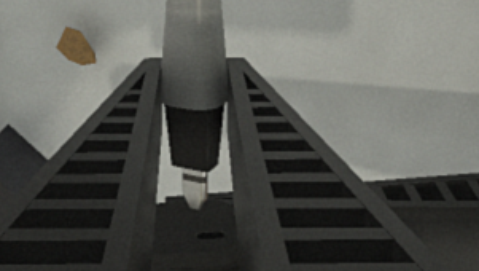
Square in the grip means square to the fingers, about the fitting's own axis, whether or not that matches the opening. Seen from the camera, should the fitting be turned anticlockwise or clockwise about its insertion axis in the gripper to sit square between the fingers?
Anticlockwise
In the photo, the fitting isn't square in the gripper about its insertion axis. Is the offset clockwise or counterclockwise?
Clockwise
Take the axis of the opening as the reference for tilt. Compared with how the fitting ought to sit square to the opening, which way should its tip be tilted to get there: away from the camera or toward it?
Away from the camera
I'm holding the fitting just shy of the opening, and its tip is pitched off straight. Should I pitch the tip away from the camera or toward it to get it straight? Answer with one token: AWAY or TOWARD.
AWAY
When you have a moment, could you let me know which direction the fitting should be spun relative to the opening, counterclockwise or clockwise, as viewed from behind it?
Counterclockwise
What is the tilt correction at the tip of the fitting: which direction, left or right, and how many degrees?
Right, 4°
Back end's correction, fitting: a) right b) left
b
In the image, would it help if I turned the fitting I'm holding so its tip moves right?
Yes
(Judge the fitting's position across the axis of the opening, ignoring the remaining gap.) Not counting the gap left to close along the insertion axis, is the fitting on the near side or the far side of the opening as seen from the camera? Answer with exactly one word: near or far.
far
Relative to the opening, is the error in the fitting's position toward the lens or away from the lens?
Away from the lens
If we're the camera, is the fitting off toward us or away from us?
away from us
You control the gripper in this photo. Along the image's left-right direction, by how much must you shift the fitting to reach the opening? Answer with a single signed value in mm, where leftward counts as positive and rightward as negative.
-3 mm
